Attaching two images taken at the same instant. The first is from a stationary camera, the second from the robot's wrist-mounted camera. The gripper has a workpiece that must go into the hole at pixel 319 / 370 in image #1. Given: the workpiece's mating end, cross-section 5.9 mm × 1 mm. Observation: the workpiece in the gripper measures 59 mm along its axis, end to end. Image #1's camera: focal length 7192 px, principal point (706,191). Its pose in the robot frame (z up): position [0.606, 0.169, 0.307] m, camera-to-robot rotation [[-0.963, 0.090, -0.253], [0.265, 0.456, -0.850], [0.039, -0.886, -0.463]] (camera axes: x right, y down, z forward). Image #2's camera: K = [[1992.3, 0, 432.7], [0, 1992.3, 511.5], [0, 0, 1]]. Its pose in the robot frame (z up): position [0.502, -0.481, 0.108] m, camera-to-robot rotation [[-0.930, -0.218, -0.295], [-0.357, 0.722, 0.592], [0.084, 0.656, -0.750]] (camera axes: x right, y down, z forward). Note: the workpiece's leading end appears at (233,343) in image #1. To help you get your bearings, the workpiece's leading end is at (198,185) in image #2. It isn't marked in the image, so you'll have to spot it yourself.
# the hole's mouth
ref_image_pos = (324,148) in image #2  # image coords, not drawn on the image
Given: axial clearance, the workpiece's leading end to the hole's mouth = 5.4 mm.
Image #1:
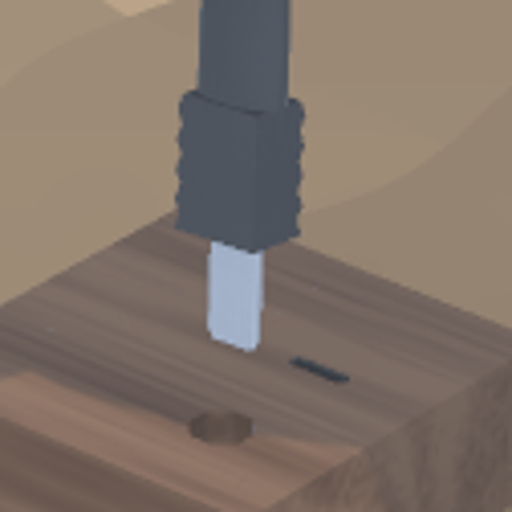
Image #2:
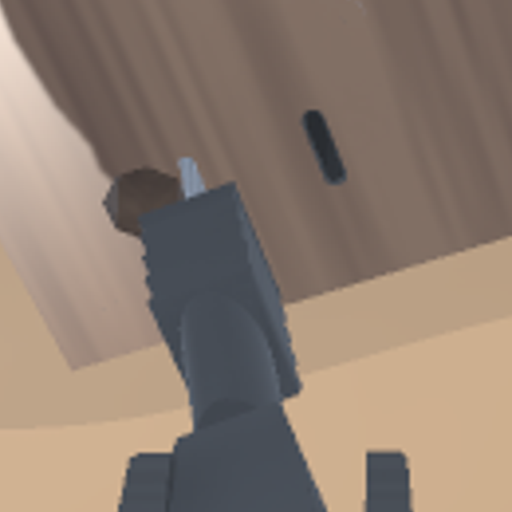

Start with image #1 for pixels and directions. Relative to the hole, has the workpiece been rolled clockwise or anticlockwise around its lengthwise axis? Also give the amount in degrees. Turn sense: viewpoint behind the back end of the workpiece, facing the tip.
Clockwise, 1°

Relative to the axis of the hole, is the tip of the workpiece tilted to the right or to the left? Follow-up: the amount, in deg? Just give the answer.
Left, 1°

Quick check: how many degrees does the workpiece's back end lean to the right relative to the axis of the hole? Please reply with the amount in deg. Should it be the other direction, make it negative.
1

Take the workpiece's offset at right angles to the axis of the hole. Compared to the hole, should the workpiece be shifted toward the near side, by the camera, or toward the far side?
Toward the far side, 4.7 mm.

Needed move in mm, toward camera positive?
-4.7 mm

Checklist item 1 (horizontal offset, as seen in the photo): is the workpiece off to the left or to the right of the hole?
Left

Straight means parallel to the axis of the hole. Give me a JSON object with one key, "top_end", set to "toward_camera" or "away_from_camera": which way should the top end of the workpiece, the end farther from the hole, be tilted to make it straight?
{"top_end": "toward_camera"}
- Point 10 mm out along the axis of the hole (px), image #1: (321,276)
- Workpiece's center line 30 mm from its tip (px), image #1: (244,36)
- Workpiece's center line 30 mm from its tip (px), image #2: (237,406)
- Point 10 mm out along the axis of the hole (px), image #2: (330,221)
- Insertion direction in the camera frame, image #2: [-0.08, -0.66, 0.75]
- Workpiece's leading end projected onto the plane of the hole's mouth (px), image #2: (198,147)
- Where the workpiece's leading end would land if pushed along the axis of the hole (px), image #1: (232,394)
